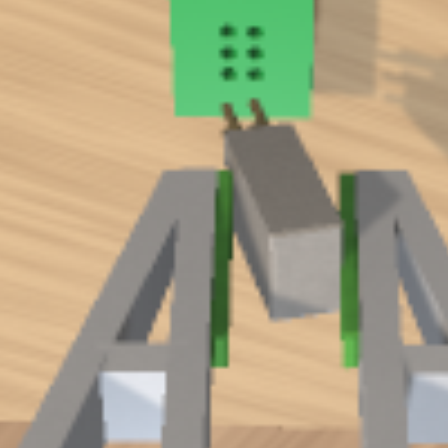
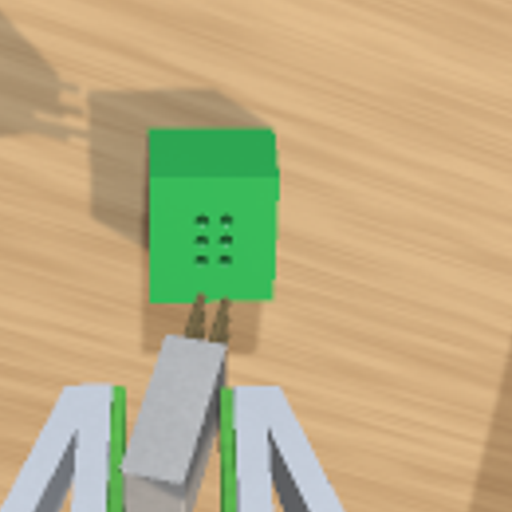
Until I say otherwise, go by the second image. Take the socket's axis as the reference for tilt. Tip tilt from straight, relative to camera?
10° toward the camera.

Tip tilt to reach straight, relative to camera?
10° away from the camera.

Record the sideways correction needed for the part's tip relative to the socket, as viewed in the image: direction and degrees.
Left, 16°

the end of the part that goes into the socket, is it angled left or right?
right
